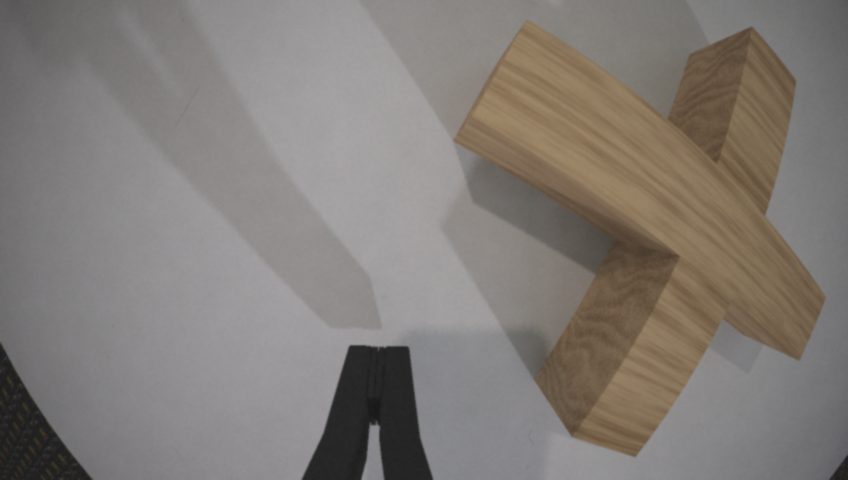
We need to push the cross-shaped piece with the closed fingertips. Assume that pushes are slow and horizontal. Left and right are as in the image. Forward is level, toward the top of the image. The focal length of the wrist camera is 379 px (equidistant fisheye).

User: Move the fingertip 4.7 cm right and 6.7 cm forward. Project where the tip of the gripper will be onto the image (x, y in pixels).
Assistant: (572, 89)

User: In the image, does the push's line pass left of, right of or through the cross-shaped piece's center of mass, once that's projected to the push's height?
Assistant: Left of it

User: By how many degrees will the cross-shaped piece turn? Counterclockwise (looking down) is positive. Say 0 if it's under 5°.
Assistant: -24
